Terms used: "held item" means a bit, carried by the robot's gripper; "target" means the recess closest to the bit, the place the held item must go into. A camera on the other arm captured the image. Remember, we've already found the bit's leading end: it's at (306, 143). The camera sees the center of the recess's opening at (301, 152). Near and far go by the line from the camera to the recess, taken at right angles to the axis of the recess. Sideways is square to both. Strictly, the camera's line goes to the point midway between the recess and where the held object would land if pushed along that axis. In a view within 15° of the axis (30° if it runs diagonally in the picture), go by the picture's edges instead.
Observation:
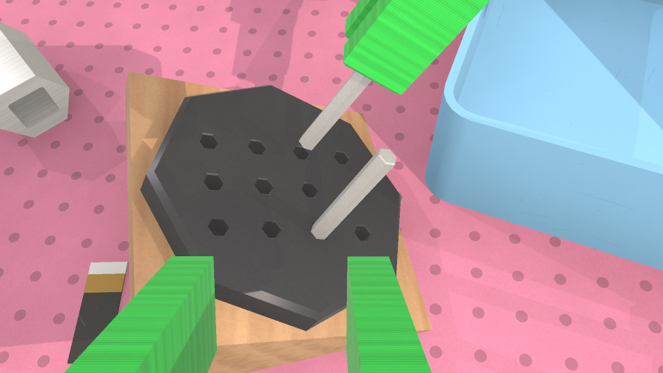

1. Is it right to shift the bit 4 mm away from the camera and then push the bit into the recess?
Not yet. Tilt the bit's rear end 4 degrees left and 4 degrees toward the camera, pivoting on its tip. Twist it 4 degrees counterclockwise, as seen from its rear end. Then make that move, and slide it straight in.
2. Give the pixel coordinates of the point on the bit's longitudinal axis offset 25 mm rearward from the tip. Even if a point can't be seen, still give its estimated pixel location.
(355, 84)
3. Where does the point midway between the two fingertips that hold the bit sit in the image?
(369, 59)
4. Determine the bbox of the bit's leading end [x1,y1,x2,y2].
[298, 136, 313, 150]
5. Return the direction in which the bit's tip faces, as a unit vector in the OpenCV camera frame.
[-0.53, 0.54, 0.65]
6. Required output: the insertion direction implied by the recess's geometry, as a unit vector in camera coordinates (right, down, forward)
[-0.46, 0.54, 0.70]
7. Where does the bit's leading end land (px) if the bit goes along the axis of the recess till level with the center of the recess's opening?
(295, 159)
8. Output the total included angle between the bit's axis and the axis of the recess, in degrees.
5 degrees
